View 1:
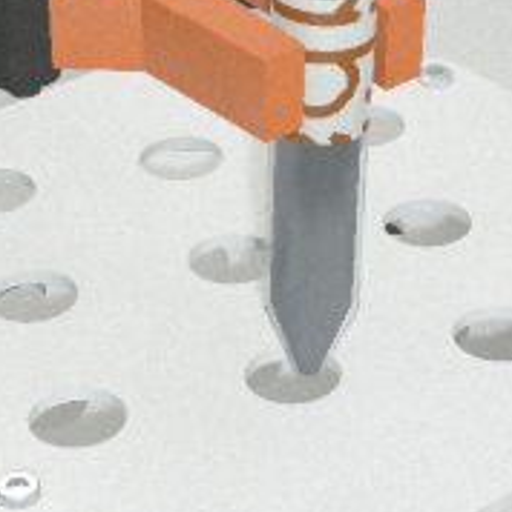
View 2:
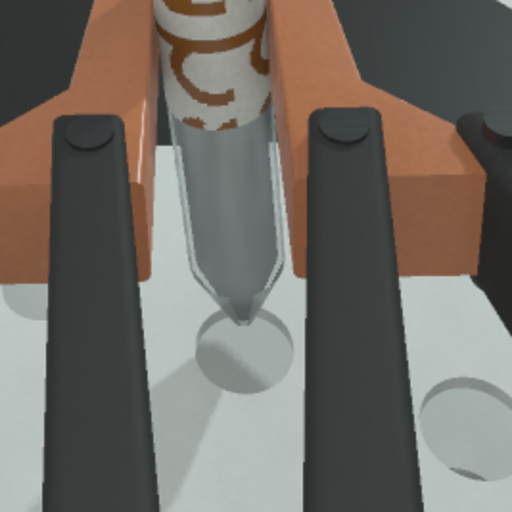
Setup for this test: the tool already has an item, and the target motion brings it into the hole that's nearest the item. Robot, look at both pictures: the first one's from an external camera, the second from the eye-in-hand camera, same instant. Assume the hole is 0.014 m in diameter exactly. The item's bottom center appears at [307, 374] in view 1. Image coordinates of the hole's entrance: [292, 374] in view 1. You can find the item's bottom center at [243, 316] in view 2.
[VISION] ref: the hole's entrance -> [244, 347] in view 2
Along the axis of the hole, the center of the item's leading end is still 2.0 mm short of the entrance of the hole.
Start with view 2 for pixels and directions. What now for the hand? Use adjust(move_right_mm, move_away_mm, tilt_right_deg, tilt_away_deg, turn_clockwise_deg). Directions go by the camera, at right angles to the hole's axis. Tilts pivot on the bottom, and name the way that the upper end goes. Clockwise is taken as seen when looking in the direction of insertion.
adjust(0.0, -3.5, 3, -1, 0)
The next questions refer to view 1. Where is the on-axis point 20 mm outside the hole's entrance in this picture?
[289, 258]
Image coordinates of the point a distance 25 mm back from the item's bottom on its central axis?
[314, 224]
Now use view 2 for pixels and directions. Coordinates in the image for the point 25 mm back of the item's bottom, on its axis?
[229, 187]
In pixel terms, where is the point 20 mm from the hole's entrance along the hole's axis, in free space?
[241, 248]
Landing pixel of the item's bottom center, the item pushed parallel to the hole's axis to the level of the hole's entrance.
[243, 325]
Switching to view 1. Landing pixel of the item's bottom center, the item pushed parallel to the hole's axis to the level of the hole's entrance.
[308, 385]
